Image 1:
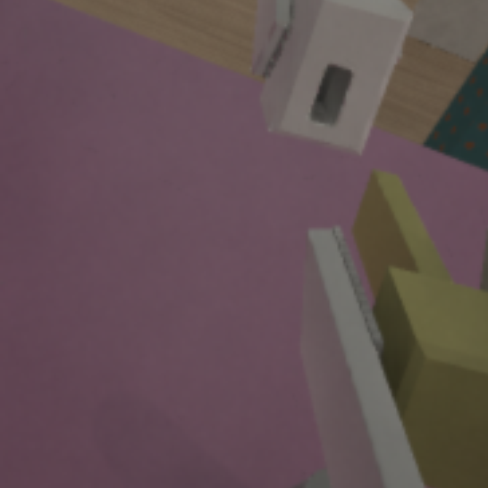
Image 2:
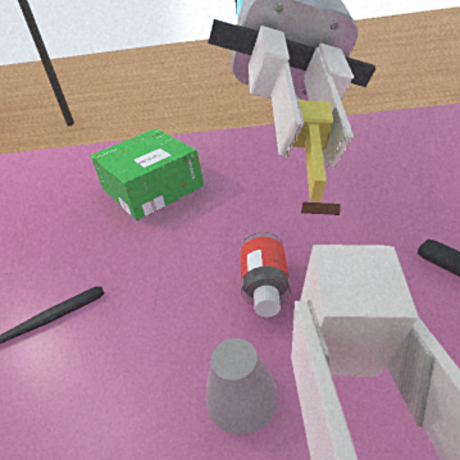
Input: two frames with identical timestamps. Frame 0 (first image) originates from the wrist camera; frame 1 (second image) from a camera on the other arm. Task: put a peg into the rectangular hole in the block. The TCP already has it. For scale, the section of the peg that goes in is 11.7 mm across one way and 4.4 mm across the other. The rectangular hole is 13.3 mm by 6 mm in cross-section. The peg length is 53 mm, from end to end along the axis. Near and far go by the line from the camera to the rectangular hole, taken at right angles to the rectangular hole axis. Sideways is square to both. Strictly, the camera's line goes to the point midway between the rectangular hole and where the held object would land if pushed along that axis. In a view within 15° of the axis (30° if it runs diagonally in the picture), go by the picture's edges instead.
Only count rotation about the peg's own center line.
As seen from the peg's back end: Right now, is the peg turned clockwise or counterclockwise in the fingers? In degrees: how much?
Clockwise, 14 degrees
